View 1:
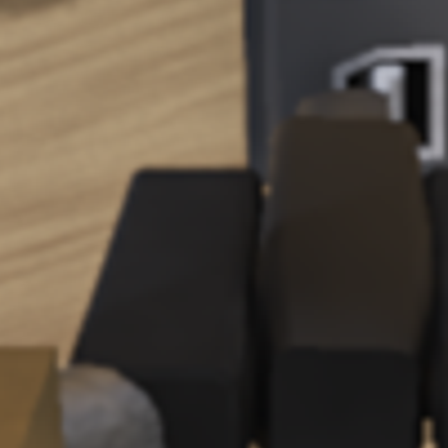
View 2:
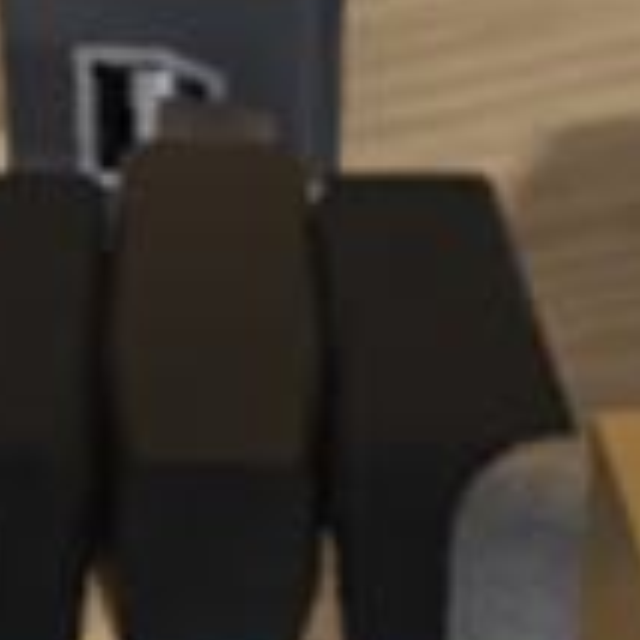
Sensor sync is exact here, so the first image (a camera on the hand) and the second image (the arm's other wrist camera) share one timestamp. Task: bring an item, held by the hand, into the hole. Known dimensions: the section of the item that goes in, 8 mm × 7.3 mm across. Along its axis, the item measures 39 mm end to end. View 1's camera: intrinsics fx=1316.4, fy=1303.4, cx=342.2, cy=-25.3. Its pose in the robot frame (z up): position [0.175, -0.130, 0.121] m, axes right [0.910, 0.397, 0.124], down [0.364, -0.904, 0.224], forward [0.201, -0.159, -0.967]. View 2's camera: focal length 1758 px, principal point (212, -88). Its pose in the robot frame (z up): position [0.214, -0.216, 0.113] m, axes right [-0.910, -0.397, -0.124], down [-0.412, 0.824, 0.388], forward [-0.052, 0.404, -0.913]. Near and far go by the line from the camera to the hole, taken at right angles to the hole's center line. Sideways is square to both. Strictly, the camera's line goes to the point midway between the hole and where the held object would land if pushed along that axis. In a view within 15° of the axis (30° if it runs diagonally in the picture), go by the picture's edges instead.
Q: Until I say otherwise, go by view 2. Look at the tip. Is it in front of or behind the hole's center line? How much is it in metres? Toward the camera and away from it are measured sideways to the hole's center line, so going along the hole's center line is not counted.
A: in front, 0.0016 m

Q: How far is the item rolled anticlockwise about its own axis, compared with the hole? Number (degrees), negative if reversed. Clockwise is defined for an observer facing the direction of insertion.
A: -2

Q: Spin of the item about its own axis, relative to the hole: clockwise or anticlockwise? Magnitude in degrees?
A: clockwise, 2°

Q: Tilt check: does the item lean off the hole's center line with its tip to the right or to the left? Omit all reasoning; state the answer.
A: left

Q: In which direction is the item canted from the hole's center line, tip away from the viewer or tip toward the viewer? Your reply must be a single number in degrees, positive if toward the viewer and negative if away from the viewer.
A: -7

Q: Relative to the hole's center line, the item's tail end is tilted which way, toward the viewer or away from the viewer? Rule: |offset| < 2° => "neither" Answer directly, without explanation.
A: toward

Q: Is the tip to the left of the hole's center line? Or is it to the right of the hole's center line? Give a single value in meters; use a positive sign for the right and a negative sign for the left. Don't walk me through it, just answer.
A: 0.0044

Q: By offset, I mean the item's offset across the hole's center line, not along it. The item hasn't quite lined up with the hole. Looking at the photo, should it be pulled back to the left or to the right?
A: It should be pulled back to the left.
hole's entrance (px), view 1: (389, 104)
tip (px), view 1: (342, 131)
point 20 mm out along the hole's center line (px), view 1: (432, 193)
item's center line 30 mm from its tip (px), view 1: (342, 337)
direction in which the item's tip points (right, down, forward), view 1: [0.00, -0.31, 0.95]
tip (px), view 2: (212, 155)
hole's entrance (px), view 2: (150, 120)
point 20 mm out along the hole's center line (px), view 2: (94, 300)
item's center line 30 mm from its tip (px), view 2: (212, 441)
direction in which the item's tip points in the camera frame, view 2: [0.00, -0.31, 0.95]
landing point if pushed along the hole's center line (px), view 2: (221, 117)
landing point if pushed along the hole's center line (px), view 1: (335, 112)
